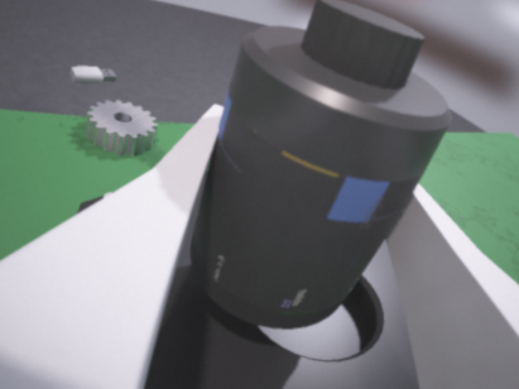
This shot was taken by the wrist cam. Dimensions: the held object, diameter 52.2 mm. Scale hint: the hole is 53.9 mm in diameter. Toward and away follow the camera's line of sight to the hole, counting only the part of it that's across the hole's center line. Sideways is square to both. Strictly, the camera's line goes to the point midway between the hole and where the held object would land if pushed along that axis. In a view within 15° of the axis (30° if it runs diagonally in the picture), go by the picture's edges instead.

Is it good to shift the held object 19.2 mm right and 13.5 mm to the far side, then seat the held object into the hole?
No. Tilt the held object's back end 4 degrees to the far side, pivoting on its bottom. Then make that move, and push it straight in.

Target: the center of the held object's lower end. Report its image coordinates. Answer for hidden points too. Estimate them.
(270, 263)

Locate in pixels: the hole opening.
(315, 296)

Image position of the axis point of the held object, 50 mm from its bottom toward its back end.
(324, 135)

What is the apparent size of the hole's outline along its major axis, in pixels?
143 px

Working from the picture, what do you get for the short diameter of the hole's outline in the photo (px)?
98 px

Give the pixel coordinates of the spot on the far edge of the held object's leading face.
(296, 225)

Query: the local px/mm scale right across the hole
2.7

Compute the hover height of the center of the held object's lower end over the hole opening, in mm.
16.9 mm

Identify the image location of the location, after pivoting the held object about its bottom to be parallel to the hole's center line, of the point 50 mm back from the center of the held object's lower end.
(331, 132)

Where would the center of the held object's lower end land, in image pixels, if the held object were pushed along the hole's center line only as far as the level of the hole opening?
(255, 294)
